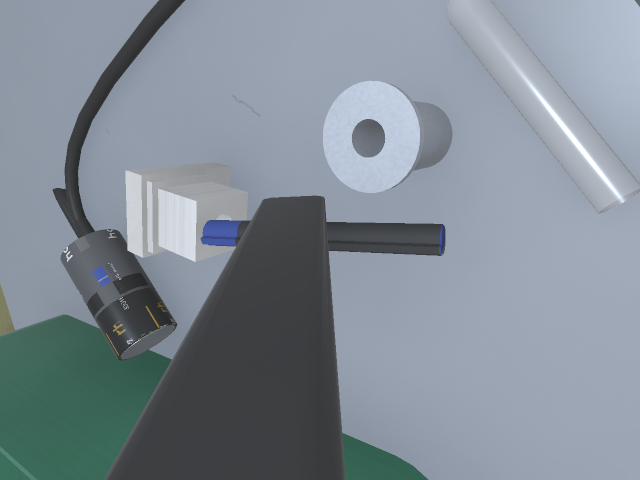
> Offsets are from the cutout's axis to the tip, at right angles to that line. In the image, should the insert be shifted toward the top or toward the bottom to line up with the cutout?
Toward the top
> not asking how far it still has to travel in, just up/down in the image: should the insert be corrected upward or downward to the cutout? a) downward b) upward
b
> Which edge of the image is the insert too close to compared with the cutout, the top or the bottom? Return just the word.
bottom
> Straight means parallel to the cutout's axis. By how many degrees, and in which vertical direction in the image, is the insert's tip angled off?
15° down
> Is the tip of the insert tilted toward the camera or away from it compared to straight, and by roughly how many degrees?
Toward the camera, 5°
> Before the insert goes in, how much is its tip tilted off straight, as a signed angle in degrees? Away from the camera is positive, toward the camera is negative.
-5°
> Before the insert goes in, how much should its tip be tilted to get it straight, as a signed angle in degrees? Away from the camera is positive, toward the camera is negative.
+5°
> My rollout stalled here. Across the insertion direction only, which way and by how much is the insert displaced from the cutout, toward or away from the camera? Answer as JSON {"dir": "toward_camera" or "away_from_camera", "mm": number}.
{"dir": "toward_camera", "mm": 6.9}
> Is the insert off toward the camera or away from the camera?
toward the camera
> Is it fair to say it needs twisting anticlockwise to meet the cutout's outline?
No
